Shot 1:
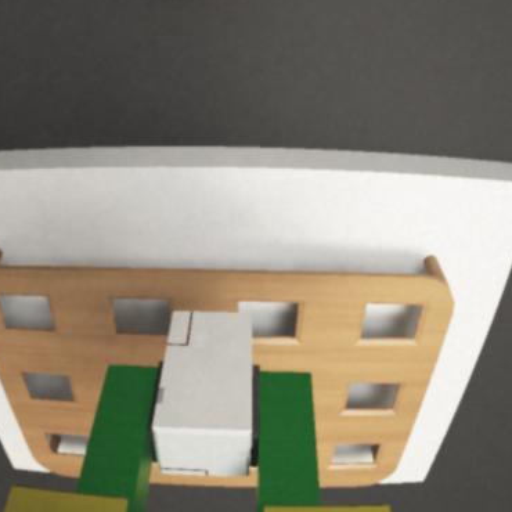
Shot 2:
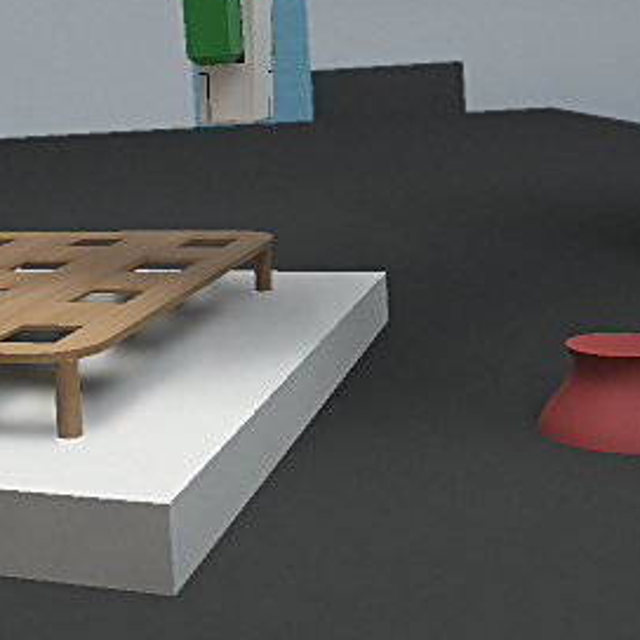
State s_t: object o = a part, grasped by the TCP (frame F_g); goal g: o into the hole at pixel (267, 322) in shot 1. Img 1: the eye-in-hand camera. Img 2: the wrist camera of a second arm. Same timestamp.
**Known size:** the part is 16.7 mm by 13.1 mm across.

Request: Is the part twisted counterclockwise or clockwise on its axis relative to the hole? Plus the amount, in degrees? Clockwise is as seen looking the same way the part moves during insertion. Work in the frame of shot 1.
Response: 0°
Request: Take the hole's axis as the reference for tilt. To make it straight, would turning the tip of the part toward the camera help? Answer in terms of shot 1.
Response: Yes
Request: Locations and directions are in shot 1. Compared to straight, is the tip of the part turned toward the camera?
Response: No
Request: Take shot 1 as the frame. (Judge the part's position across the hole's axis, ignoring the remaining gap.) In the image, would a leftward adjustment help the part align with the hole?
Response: No
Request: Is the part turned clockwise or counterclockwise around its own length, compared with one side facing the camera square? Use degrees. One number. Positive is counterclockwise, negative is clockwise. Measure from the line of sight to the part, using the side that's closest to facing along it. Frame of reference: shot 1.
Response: 5
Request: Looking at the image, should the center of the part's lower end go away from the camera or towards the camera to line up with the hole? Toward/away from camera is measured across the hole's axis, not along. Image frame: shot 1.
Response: away
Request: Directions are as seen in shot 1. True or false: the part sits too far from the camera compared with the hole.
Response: False
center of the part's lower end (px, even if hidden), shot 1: x=213, y=333
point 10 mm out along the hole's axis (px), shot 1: x=268, y=345
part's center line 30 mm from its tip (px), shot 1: x=204, y=440
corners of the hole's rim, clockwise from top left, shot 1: x=238, y=303, x=299, y=304, x=295, y=340, x=237, y=339
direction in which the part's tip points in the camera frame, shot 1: [0.02, -0.56, 0.83]
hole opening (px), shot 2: x=105, y=293
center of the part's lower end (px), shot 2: x=237, y=120
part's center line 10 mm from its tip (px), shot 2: x=236, y=79
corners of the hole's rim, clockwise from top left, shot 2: x=61, y=300, x=91, y=285, x=148, y=286, x=120, y=301
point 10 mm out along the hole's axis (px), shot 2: x=102, y=251
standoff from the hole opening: 39.1 mm
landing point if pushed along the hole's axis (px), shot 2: x=247, y=283
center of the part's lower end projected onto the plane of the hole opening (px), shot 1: x=221, y=237
